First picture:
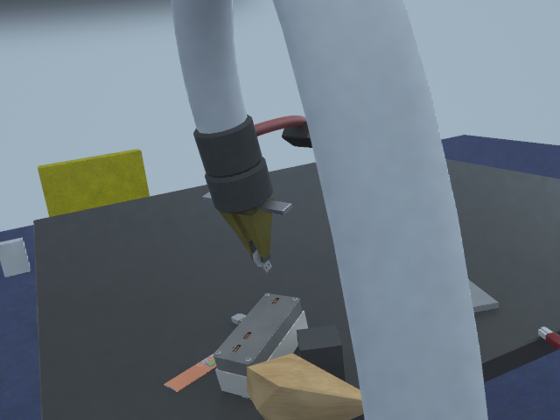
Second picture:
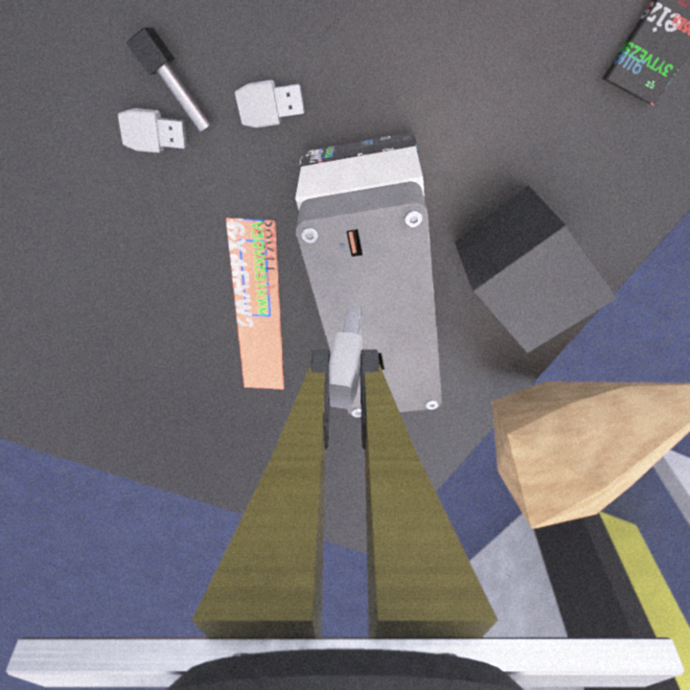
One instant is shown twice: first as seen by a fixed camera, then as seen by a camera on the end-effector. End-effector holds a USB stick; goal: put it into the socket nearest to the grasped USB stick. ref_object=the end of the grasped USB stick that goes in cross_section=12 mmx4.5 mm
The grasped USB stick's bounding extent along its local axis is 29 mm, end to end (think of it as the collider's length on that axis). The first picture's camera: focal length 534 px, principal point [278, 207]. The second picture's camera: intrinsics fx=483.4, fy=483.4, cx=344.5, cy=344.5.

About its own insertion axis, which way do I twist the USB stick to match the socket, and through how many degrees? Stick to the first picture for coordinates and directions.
Counterclockwise, through 11 degrees.

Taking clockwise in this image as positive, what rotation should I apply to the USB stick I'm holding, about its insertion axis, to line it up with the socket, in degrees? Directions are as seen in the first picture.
-11°

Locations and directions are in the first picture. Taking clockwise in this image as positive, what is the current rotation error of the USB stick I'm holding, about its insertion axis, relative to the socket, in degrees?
+11°

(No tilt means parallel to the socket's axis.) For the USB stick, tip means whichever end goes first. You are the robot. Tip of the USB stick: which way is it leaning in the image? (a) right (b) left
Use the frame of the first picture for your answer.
a

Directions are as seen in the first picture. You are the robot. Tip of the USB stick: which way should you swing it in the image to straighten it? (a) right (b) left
b

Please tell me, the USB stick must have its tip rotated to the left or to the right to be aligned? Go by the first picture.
To the left.
